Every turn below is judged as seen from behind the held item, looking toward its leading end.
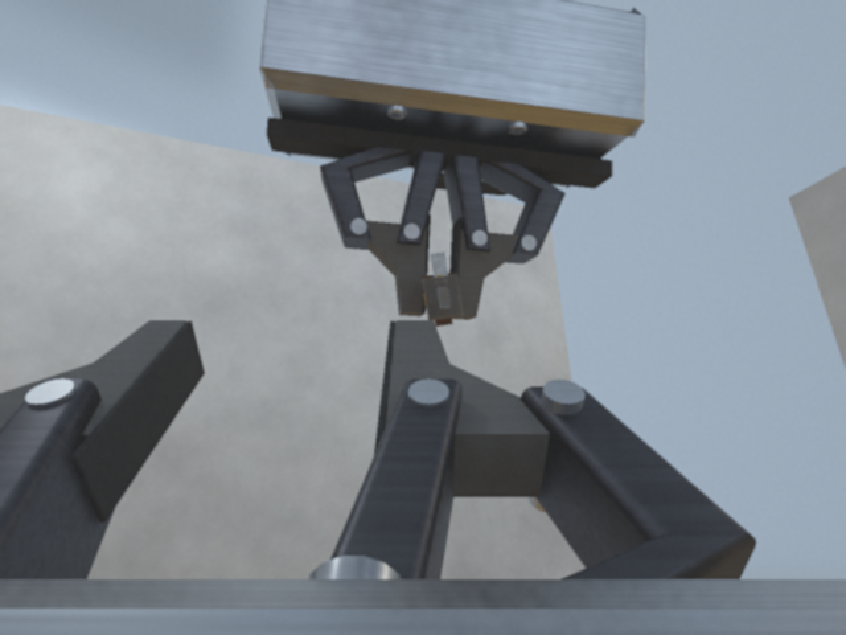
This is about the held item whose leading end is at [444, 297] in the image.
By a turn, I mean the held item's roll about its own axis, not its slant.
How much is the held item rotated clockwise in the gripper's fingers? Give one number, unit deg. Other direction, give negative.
13
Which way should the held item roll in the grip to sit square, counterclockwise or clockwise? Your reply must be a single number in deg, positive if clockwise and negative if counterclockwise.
-13
